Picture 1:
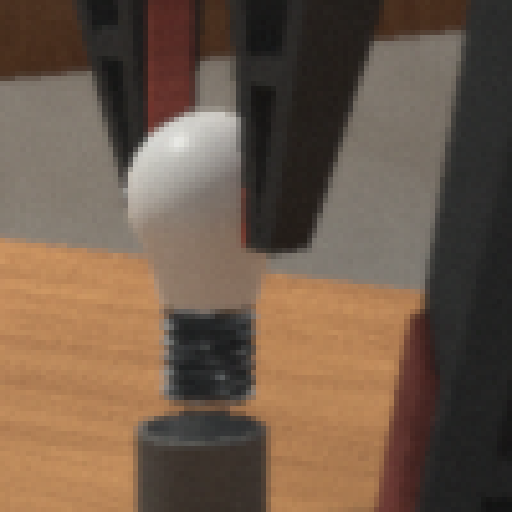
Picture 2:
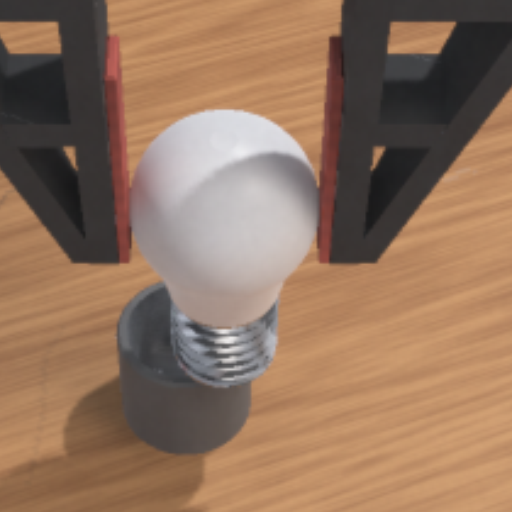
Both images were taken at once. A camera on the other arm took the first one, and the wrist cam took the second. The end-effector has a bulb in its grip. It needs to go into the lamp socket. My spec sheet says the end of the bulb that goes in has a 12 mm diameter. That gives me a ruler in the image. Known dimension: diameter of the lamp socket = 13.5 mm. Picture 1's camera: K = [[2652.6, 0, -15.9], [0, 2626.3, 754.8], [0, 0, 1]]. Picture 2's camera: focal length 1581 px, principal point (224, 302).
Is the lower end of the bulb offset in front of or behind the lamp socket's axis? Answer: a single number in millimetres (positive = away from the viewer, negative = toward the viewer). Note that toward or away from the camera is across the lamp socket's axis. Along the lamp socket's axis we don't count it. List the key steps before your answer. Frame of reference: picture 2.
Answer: Picture 2: bottom at (224, 347), lamp socket at (184, 329)
Picture 1: bottom at (208, 397), lamp socket at (201, 426)
Let g be the gap along the axis, d the offset away from picture 2's camera, and s the offset to the right in picture 2
s ≈ 4.5 mm
In picture 2 it looks -2.2 mm out along the axis: 0.59 g + 0.81 d - 0.02 s = -2.2
In picture 1 it looks 3.5 mm out along the axis: 0.97 g - 0.14 d + 0.21 s = 3.5
Solving: g = 2.0 mm, d = -4.1 mm
=> -4.1
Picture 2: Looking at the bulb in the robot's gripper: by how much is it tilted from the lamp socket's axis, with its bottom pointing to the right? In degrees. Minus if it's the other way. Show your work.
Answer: Bottom at (224, 347)
30 mm back along its center line: (224, 169)
If it were straight, that would be at (224, 169)
The difference has a component of 0.5 px to the left
At about 10.17 px/mm, that's 0.5 / 10.17 = 0.0 mm
Its top leans asin(0.0 / 30) = 0° that way
=> 0
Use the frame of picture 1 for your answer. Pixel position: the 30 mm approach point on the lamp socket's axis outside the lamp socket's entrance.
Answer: (200, 174)
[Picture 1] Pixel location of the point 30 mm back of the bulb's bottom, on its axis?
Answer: (208, 148)
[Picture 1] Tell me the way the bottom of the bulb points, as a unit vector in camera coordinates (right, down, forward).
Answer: [0.03, 0.93, 0.37]
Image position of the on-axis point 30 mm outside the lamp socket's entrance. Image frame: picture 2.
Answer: (179, 153)
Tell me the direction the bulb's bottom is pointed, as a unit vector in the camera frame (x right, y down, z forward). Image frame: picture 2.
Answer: [0.00, 0.61, 0.80]
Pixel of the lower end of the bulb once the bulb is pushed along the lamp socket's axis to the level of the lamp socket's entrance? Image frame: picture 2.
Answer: (224, 357)
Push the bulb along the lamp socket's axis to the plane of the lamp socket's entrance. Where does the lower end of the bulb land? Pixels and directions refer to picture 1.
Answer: (208, 413)
